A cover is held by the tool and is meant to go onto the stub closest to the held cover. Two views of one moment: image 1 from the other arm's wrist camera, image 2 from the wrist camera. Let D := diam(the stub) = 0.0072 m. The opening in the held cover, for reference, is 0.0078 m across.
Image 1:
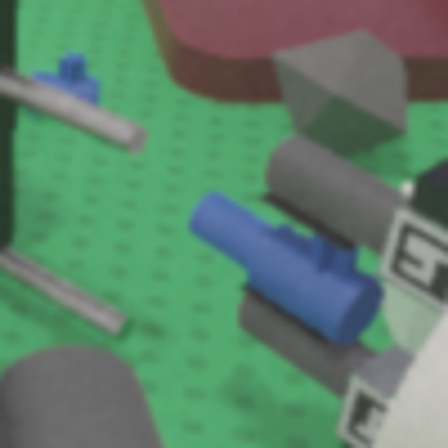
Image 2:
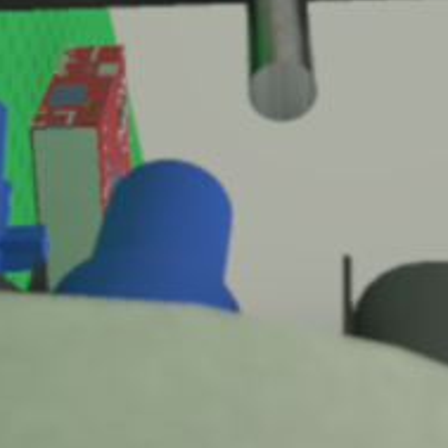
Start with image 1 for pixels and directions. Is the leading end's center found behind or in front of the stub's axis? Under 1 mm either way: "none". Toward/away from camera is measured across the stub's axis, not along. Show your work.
Image 1: leading end at x=205, y=213, stub at x=137, y=141
Image 2: leading end at x=170, y=212, stub at x=282, y=92
Let g be the gap along the axis, d the offset away from image 1's camera, and s the offset downward in image 1
s ≈ 8.4 mm
In image 1 it looks 20.0 mm out along the axis: 0.85 g + 0.52 d - 0.01 s = 20.0
In image 2 it looks -10.8 mm across the axis (right is positive): -0.62 d - 0.78 s = -10.8
Solving: g = 19.4 mm, d = 6.9 mm
Answer: Behind
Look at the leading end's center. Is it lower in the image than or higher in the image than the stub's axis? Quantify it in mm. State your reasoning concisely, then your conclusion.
Leading end at x=205, y=213, stub at x=137, y=141
Gap along the axis ≈ 19.4 mm
Pushed straight on, it lands at x=136, y=180
Its miss has a component of 36.5 px toward the bottom of the picture
Scale that way ≈ 4.33 px/mm
Offset = 36.5 / 4.33 = 8.4 mm
Answer: 8.4 mm lower
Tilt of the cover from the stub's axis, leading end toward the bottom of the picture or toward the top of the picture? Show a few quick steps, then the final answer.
Leading end at x=205, y=213
30 mm back along its center line: x=315, y=284
If it were straight, that would be at x=326, y=270
The difference has a component of 16.6 px toward the bottom of the picture
At about 4.85 px/mm, that's 16.6 / 4.85 = 3.4 mm
Its rear end leans asin(3.4 / 30) = 7° that way, so its leading end points toward the top of the picture
Answer: Up
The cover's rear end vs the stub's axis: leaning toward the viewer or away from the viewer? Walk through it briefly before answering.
If it were straight, the cover would be seen about 63° from end-on
It's seen about 60° from end-on
Its rear end leans 63 - 60 = 3° toward the viewer, so its leading end points away from the viewer
Answer: Toward
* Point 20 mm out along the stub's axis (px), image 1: x=210, y=173
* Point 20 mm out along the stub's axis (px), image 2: x=290, y=206
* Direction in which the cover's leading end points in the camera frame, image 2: [-0.02, -0.36, 0.93]
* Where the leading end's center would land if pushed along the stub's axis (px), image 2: x=178, y=100
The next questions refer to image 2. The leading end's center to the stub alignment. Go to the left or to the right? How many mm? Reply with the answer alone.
10.8 mm right
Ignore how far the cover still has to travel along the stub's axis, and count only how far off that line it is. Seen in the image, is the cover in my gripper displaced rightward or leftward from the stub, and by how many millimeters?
Leftward, 10.8 mm
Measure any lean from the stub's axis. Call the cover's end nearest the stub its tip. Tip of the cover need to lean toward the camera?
Yes
